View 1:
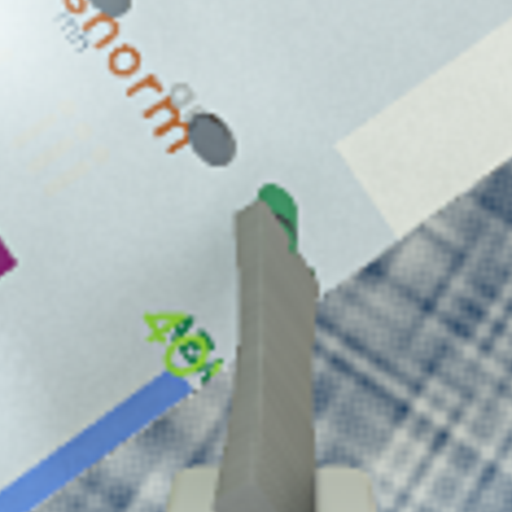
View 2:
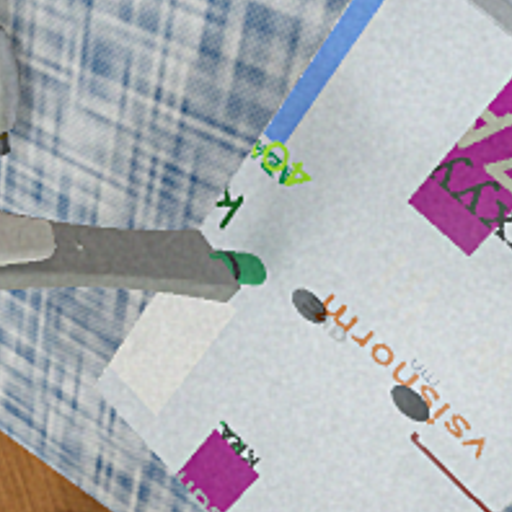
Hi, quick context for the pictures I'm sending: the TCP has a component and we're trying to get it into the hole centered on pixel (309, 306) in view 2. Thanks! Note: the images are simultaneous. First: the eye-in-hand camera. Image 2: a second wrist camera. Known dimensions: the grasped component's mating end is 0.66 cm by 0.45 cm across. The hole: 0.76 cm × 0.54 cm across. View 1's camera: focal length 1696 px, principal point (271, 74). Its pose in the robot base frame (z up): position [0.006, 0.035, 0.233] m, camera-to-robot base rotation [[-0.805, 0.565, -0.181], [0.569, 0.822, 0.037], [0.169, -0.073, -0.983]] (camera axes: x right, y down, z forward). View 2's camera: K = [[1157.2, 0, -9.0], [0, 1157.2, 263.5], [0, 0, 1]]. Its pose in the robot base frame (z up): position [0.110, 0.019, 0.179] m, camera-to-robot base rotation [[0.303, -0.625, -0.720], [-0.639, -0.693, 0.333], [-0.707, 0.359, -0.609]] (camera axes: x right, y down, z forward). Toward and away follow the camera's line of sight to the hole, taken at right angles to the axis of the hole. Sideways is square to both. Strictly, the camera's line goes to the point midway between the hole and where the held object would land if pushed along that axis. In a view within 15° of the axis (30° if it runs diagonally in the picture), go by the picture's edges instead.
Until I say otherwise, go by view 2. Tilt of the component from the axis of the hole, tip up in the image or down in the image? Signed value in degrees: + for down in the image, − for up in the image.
17
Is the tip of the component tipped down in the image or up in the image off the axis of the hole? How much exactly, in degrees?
17° down
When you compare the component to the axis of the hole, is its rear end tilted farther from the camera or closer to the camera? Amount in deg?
18° closer
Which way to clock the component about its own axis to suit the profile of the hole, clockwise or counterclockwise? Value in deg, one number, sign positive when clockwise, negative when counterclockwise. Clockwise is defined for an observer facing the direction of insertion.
-2
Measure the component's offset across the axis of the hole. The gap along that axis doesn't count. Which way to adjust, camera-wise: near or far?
Near.
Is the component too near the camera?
No
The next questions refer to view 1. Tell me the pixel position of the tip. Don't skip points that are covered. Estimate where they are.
(277, 205)
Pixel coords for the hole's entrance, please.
(211, 139)
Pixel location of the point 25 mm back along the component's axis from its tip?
(276, 291)
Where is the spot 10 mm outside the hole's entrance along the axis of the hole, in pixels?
(223, 136)
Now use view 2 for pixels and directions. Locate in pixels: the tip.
(253, 269)
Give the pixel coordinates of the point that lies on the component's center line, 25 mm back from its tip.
(174, 262)
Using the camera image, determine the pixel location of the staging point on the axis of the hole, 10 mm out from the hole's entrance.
(277, 328)
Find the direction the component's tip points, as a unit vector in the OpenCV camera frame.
[0.67, 0.05, 0.74]
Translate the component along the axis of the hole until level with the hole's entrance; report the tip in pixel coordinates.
(256, 266)
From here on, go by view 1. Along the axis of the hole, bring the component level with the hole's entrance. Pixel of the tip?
(275, 205)
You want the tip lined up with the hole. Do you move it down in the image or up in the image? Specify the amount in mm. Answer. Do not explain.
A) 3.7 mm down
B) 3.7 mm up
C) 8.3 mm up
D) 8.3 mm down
C
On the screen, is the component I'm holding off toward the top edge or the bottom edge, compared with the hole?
bottom
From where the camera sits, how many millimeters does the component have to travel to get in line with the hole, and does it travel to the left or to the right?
8.2 mm, to the left
